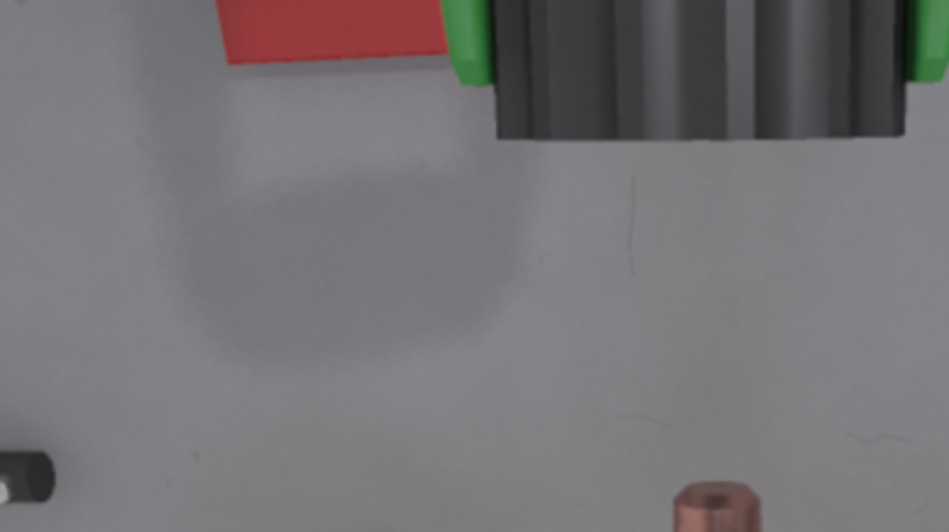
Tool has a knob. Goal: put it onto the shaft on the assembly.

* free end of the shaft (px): [717, 487]
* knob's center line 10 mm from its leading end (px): [699, 8]
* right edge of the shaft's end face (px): [749, 487]
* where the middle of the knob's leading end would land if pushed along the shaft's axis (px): [705, 490]
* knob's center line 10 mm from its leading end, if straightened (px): [699, 8]
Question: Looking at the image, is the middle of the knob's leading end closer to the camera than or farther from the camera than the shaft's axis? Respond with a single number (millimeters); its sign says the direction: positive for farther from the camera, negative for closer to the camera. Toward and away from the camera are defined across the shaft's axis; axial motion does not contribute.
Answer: -1
